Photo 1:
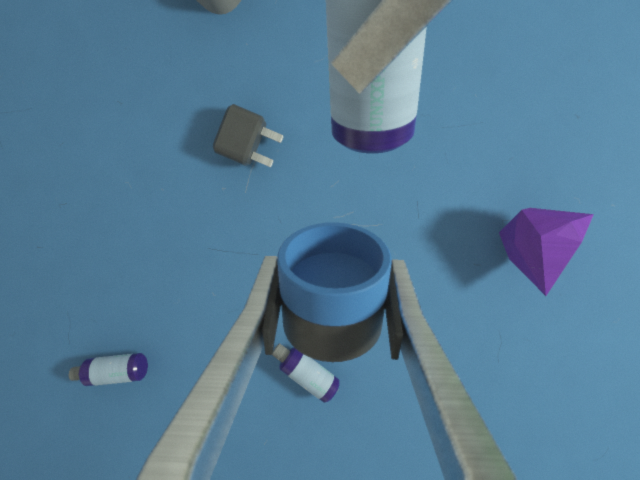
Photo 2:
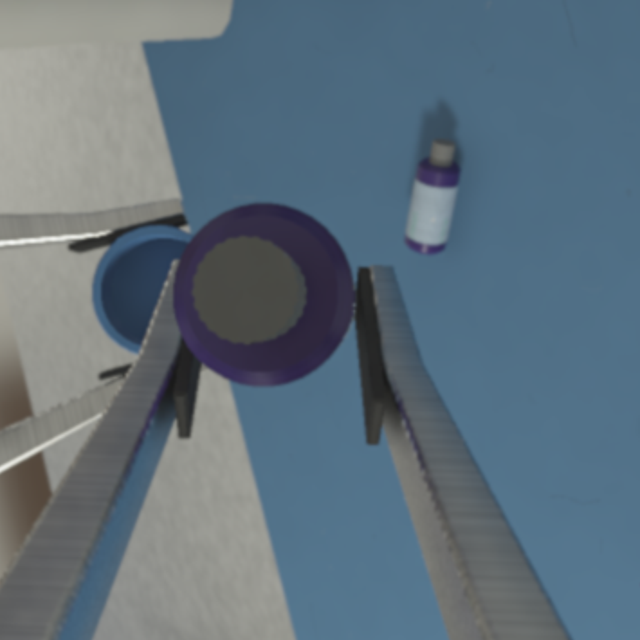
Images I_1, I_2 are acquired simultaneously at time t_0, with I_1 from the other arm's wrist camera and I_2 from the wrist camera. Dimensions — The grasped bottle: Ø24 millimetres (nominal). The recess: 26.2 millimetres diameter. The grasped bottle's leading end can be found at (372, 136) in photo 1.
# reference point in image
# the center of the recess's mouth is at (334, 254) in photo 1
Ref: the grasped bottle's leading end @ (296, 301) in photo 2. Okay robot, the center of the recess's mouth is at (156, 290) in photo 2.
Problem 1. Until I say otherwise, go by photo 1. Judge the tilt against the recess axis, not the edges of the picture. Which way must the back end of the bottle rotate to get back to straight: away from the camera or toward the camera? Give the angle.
Away from the camera, 6°

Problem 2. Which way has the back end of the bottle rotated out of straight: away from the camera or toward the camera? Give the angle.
Toward the camera, 6°

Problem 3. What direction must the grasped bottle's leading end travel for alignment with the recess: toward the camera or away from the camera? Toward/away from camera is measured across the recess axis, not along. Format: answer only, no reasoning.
Toward
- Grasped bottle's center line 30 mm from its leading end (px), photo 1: (376, 23)
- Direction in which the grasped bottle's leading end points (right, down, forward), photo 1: [0.06, 0.73, 0.68]
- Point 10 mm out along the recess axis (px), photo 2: (148, 290)
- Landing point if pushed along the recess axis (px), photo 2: (294, 300)
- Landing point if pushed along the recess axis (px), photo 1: (367, 196)

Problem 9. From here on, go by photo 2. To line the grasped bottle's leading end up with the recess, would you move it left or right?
Left

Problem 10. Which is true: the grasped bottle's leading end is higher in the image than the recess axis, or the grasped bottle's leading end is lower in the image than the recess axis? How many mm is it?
Lower, 2 mm

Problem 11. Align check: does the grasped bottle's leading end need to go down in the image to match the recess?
No
